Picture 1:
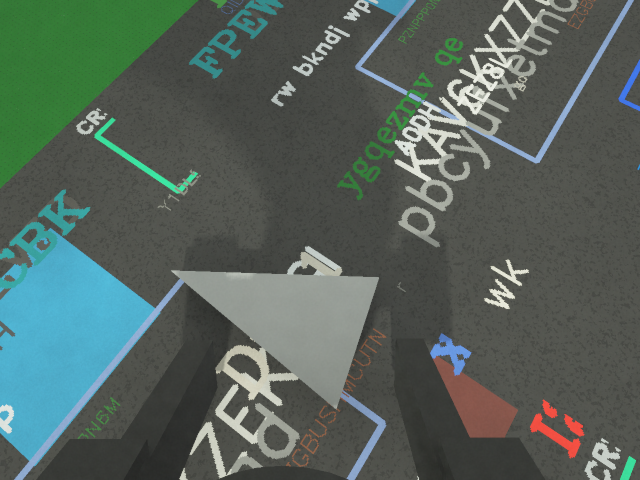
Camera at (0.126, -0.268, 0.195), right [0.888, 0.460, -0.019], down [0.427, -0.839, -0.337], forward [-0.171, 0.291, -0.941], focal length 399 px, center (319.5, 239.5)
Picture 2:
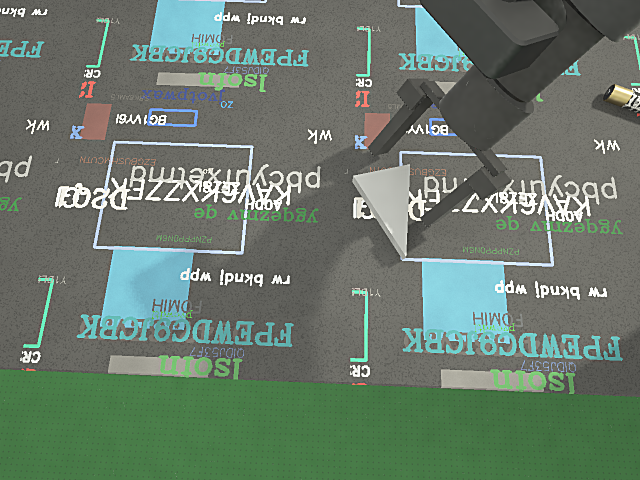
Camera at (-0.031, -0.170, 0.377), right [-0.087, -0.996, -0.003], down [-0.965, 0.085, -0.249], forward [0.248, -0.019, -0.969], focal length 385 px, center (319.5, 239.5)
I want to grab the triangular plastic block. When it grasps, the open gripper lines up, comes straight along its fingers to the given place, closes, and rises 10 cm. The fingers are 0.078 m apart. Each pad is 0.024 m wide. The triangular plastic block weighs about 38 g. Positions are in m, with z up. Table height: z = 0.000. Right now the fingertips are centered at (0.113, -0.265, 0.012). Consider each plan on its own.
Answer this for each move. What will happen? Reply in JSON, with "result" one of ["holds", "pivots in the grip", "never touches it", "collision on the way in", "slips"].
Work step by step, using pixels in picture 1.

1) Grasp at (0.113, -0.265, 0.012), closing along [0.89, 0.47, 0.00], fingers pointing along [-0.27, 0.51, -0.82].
Open fingertips: (216, 362) and (394, 361)
Their height above the table: 0.012 m
Way in: clear.
The fingers overlap it by 0.012 m from their tips.
They meet a corner or a slope.
That's too steep for friction to hold.
Answer: {"result": "slips"}

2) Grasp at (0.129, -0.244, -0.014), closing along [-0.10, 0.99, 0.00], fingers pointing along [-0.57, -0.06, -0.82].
Open fingertips: (327, 419) and (380, 271)
Their height above the table: -0.014 m
Way in: a finger hits the table at (426, 277).
Answer: {"result": "collision on the way in"}

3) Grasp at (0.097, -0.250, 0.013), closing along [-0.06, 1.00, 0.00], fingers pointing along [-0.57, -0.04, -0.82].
Open fingertips: (251, 397) and (324, 238)
Their height above the table: 0.013 m
Way in: clear.
The fingers overlap it by 0.011 m from their tips.
Width at the pads: 0.048 m
Once gripped, the pads press on it about 20° from head-on.
Weight: about 38 g
Center of mass: (294, 318)
The pads can hold that.
Answer: {"result": "holds"}

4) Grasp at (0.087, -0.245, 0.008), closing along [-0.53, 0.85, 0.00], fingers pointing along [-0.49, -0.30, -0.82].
Open fingertips: (274, 220) and (282, 383)
Their height above the table: 0.008 m
Way in: a finger hits the triangular plastic block at (324, 399).
Answer: {"result": "collision on the way in"}

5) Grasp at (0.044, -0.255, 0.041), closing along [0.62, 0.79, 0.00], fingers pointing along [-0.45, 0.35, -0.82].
Open fingertips: (68, 294) and (252, 217)
Their height above the table: 0.041 m
Way in: clear.
Between the pads: nothing. They close 0.033 m to the side of it.
Answer: {"result": "never touches it"}
